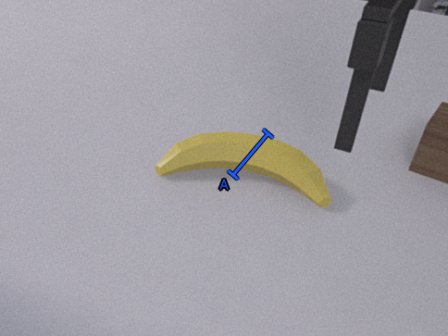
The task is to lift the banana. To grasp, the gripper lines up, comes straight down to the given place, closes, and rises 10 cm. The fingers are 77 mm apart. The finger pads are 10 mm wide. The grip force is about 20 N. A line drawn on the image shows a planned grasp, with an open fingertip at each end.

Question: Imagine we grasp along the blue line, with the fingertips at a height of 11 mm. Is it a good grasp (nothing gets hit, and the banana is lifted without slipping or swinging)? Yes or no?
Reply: Yes
